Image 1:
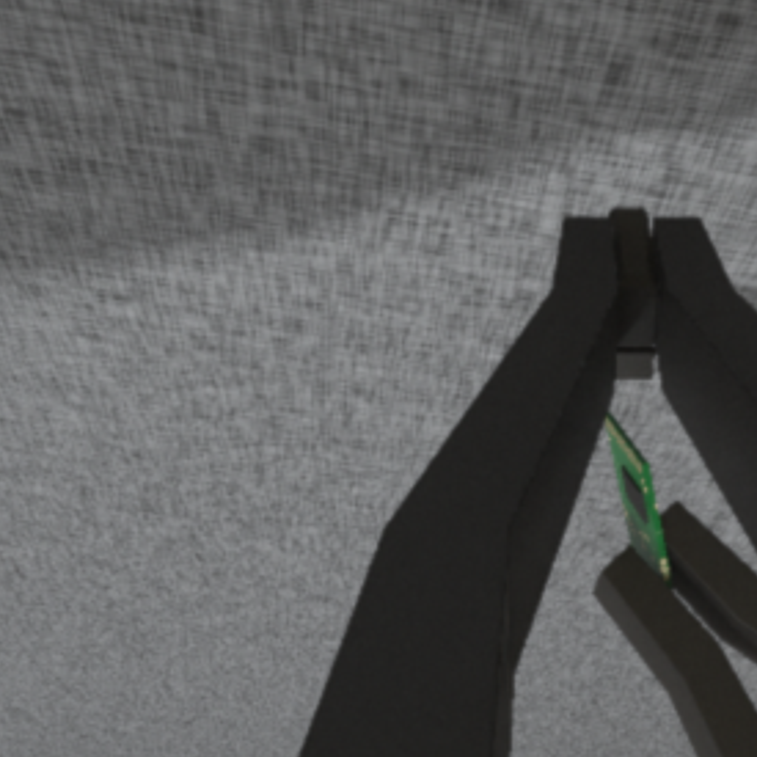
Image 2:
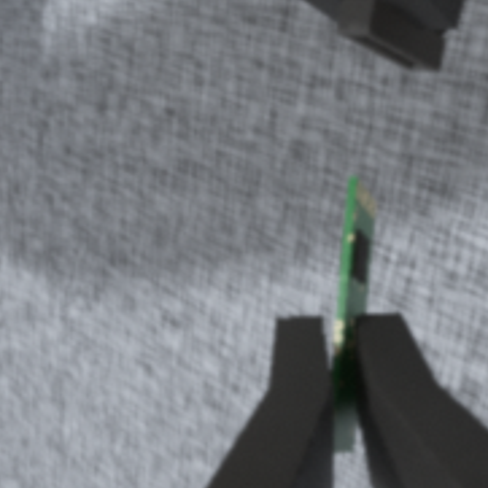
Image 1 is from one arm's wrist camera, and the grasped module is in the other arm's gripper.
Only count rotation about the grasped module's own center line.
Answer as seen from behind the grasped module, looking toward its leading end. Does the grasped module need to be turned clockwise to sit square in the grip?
yes
